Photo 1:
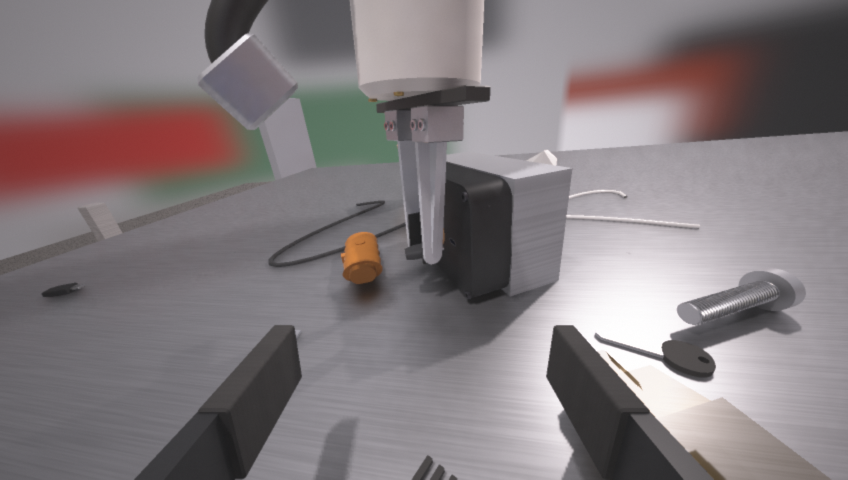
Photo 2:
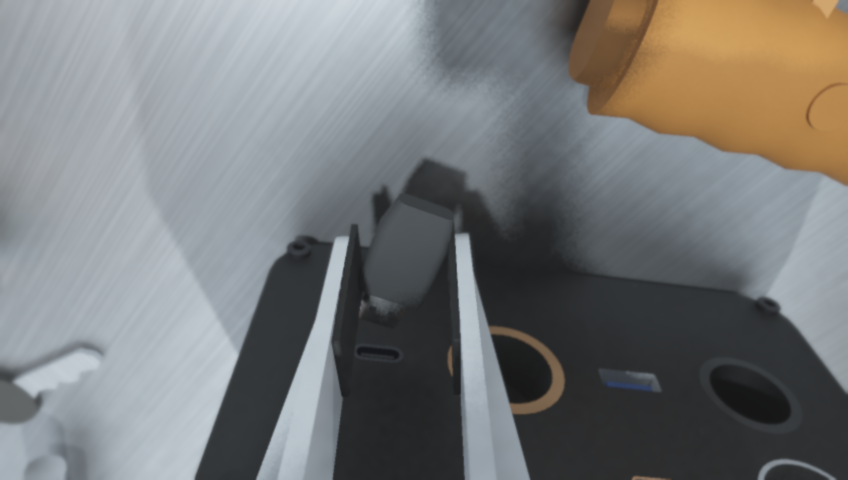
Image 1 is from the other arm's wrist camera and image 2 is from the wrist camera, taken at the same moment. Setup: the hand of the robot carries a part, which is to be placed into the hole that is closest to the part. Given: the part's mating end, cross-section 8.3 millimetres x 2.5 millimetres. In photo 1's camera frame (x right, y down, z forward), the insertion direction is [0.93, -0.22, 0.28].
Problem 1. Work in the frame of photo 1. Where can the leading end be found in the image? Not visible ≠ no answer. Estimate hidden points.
(443,245)
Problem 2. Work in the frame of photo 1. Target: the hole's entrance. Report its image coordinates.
(452,241)
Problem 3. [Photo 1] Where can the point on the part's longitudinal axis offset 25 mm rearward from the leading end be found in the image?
(407,253)
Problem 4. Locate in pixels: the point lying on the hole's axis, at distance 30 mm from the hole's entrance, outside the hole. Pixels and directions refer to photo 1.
(412,252)
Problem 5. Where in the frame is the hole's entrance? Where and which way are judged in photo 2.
(377,353)
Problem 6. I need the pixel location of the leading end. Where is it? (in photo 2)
(376,320)
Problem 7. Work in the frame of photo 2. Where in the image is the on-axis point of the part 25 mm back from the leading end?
(424,212)
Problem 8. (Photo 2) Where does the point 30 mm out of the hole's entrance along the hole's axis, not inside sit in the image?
(395,228)
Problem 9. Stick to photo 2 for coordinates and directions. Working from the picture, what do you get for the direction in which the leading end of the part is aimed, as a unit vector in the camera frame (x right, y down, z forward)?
[-0.37, 0.82, 0.44]
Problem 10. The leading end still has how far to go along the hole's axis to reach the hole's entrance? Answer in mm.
8.0 mm
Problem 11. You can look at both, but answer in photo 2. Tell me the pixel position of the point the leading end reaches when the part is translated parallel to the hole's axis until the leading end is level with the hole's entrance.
(372,350)
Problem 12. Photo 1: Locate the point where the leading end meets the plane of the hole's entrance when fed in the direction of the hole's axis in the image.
(453,243)
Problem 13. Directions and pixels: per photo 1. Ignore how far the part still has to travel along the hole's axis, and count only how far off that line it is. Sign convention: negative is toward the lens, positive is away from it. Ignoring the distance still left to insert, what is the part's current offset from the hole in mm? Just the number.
-0.8
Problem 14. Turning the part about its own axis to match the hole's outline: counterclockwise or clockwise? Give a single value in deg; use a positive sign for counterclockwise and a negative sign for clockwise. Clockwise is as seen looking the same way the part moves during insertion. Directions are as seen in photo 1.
0
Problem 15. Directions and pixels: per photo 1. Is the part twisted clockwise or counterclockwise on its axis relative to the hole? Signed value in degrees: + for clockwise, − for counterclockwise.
0
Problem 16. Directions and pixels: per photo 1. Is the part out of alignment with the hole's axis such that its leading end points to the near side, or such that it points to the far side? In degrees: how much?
near side, 15°
